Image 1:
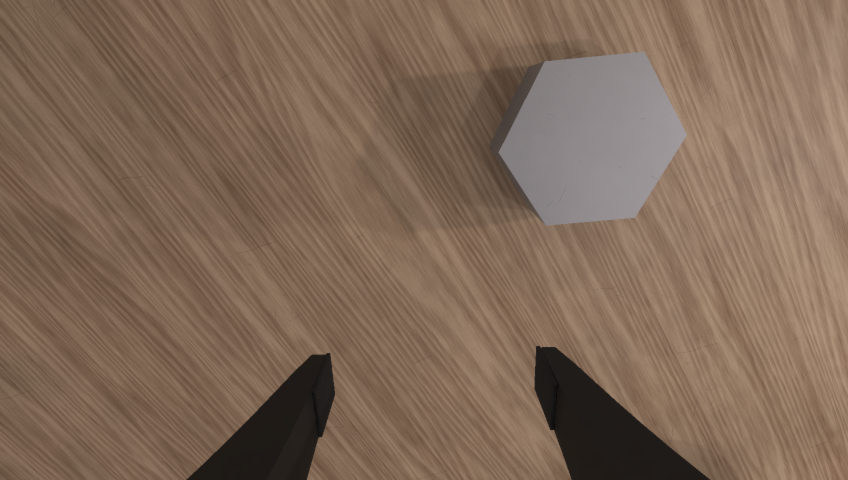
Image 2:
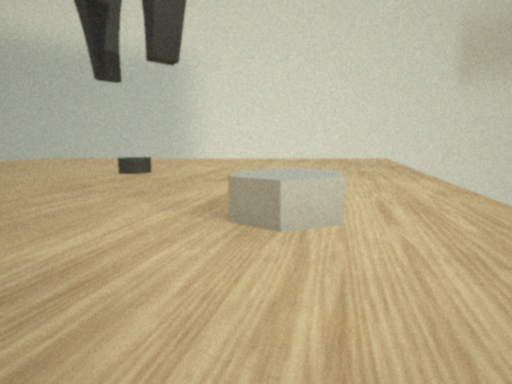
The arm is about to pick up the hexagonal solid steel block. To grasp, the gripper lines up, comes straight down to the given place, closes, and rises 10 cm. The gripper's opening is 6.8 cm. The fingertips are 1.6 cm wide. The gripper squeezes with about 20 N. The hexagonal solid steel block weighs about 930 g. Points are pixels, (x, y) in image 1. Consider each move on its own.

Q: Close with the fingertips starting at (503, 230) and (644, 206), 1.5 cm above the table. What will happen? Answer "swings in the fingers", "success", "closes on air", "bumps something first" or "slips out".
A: slips out

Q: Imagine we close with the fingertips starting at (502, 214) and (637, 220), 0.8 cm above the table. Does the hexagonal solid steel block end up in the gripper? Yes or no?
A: No
